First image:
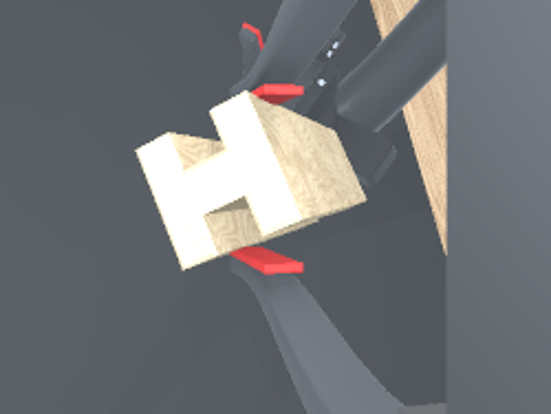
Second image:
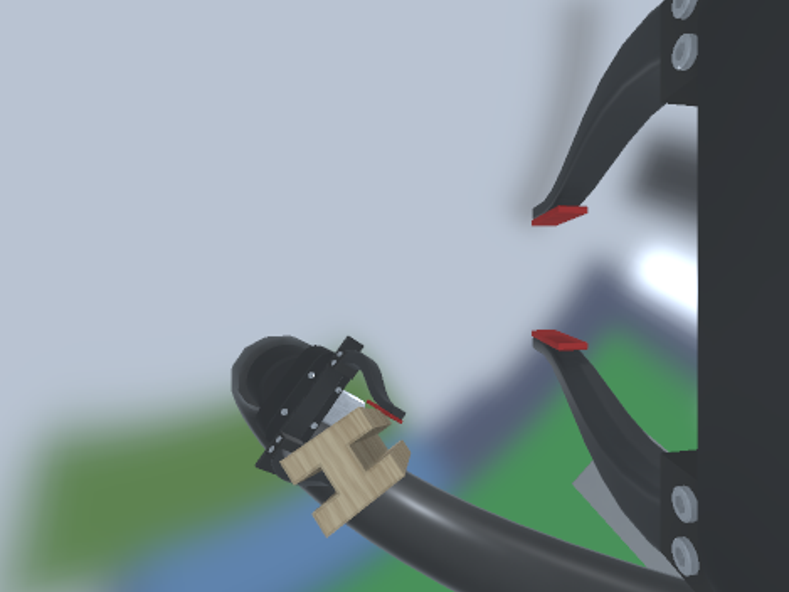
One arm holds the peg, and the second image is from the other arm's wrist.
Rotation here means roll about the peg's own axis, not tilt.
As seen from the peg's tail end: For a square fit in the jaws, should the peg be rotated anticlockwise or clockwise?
Clockwise
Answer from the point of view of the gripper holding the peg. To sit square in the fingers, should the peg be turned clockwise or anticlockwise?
Clockwise
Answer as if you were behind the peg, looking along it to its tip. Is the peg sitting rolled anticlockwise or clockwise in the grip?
Anticlockwise
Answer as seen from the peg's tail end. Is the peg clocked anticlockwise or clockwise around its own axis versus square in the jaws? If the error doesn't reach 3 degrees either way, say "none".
Anticlockwise
